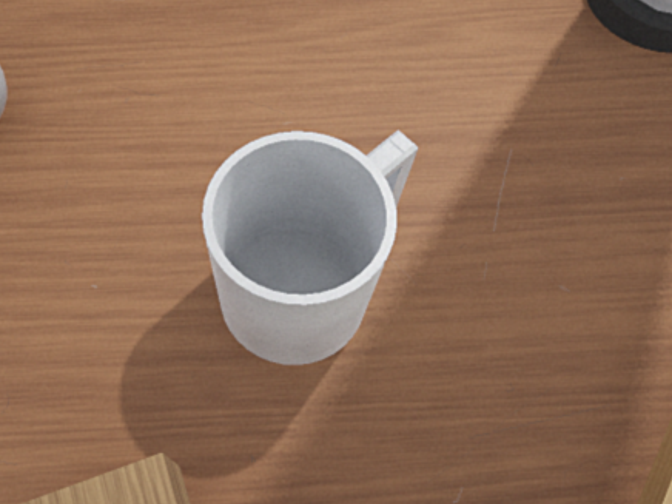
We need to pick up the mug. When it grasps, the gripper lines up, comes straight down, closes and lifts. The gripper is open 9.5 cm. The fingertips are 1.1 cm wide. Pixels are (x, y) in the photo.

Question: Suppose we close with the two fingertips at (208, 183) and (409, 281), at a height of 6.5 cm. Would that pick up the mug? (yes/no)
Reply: yes
